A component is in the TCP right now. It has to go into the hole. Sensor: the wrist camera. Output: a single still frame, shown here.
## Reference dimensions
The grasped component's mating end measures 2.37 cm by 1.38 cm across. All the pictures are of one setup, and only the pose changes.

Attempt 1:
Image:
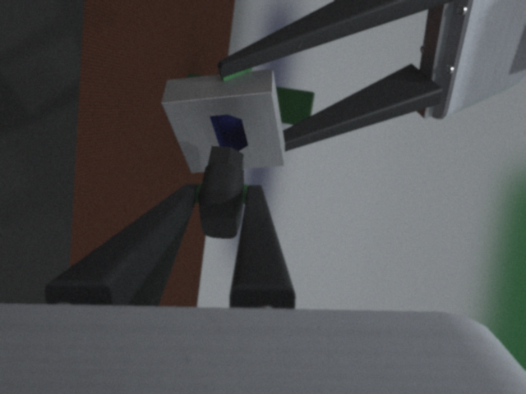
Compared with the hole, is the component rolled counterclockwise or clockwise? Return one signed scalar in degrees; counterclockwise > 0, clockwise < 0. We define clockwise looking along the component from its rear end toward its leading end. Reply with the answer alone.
-9.8
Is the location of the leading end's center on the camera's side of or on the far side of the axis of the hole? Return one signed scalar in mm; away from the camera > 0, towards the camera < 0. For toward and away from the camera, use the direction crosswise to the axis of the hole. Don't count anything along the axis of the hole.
+4
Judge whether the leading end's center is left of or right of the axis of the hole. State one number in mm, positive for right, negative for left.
+1
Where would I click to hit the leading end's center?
[228, 165]

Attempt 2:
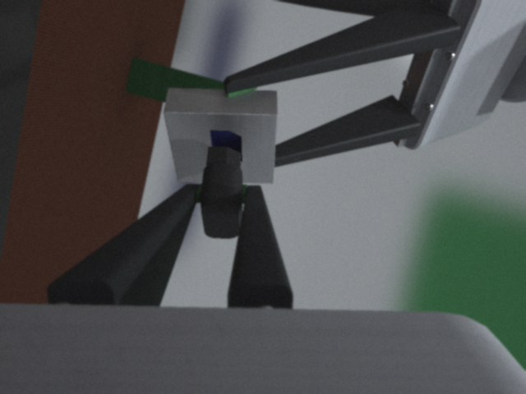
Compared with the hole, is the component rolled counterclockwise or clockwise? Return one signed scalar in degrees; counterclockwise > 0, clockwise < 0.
0.0
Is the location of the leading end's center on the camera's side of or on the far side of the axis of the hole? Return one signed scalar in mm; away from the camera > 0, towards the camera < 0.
0
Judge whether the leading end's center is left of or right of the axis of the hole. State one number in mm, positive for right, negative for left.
0
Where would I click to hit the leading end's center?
[225, 164]

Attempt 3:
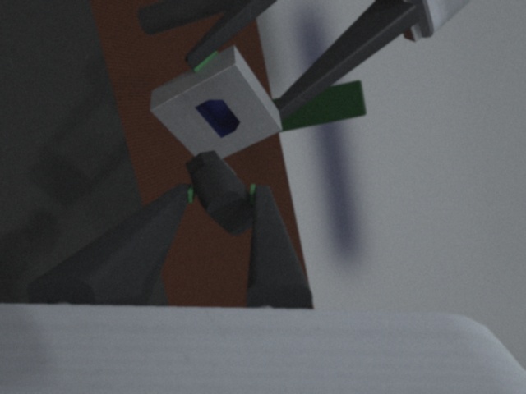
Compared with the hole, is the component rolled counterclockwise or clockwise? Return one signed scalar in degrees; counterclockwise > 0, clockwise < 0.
+0.1
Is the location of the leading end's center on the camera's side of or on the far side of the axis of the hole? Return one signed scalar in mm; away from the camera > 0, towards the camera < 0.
+3
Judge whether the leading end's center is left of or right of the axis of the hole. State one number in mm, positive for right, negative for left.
-5
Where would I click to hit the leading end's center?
[212, 169]

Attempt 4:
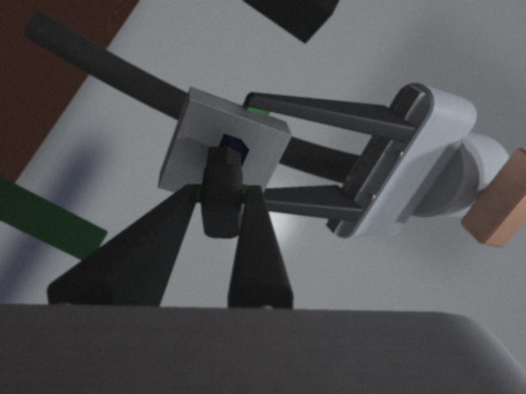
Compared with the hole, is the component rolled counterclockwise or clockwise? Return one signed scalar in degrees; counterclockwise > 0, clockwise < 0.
+22.9
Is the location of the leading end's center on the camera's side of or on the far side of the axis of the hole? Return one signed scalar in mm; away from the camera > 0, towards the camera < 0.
-1
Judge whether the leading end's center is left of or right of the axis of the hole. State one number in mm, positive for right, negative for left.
-2
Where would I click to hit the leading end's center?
[225, 164]

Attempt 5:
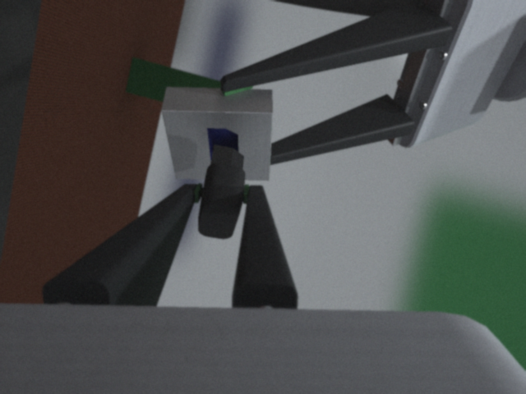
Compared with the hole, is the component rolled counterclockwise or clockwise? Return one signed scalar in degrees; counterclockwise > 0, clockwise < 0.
-12.0
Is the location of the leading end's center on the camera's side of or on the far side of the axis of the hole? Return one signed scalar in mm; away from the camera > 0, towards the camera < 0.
-3
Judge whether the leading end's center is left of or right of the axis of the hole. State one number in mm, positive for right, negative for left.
+2
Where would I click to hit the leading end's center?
[225, 165]

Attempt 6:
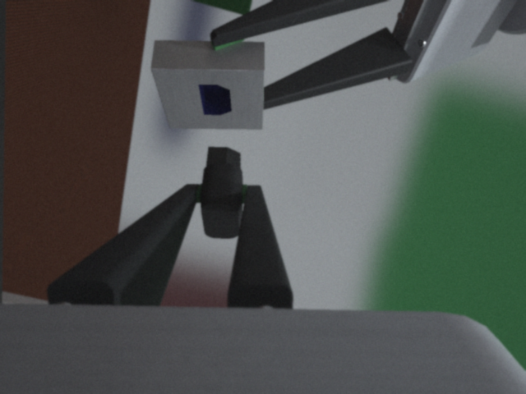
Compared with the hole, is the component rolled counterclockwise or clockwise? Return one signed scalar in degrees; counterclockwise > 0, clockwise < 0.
0.0
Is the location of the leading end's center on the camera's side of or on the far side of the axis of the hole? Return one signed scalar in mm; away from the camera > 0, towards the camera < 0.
+3
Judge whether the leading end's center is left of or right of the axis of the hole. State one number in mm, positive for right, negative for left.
+6
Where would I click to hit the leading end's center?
[225, 164]

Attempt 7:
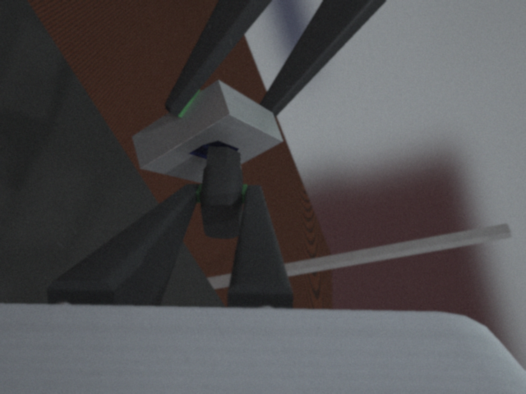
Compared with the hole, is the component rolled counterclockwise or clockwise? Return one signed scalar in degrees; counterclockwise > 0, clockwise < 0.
-34.4
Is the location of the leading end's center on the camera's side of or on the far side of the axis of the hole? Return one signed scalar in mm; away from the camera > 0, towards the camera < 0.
+3
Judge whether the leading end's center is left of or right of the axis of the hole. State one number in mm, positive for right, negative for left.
+2
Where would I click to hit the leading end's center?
[225, 164]
